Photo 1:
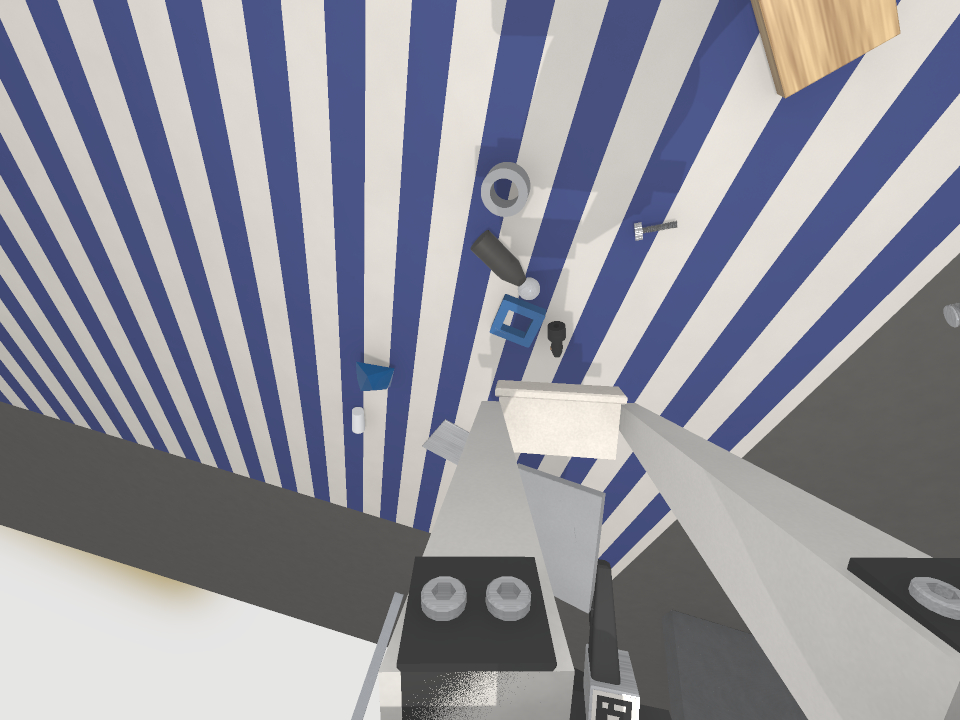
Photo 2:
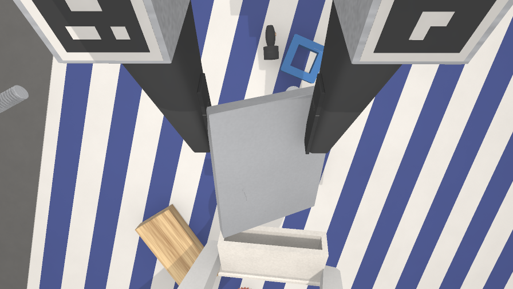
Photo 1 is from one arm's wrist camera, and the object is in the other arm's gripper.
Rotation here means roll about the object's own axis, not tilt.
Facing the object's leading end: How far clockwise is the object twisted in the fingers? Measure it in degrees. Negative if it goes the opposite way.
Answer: 23.5
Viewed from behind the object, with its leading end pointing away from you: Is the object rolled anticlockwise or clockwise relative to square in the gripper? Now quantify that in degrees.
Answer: anticlockwise, 23.5 deg
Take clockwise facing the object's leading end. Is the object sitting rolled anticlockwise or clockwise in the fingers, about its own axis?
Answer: clockwise
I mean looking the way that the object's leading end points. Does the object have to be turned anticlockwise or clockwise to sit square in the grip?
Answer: clockwise
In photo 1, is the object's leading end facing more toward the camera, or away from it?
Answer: toward
